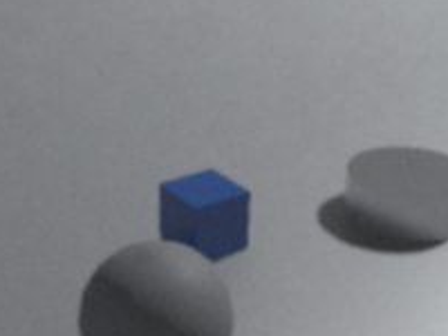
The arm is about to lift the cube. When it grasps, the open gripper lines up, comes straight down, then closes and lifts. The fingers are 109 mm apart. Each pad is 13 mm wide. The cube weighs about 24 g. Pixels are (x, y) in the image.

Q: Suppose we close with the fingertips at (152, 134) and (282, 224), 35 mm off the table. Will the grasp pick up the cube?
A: No
